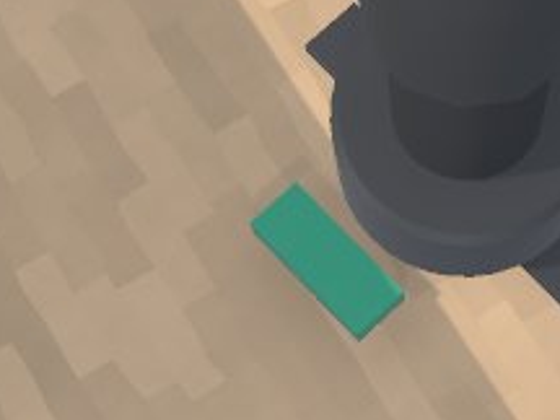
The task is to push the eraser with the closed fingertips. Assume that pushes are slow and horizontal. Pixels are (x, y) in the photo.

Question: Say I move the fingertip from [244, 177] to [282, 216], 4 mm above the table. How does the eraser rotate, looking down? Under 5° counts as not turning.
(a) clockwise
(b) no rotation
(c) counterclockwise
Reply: b
